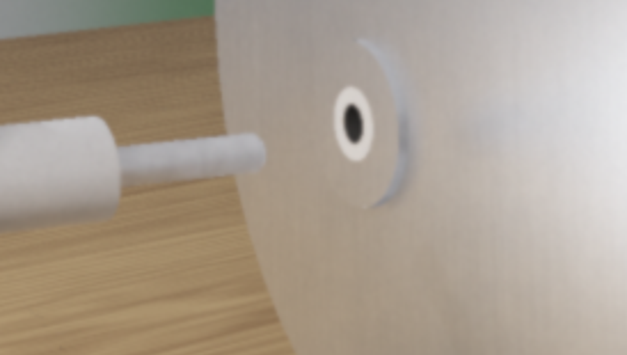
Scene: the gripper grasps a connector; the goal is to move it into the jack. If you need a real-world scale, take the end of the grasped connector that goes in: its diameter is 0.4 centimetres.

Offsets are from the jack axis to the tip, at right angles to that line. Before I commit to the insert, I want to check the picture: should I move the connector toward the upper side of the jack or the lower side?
Move it toward the upper side in the picture.
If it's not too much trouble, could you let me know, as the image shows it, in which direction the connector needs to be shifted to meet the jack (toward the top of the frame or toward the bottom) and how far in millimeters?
Toward the top of the frame, 2.0 mm
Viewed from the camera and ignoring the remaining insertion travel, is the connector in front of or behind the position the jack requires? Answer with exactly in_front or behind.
in_front
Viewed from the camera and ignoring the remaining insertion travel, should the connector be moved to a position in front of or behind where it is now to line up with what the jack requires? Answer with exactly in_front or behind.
behind
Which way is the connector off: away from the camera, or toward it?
toward
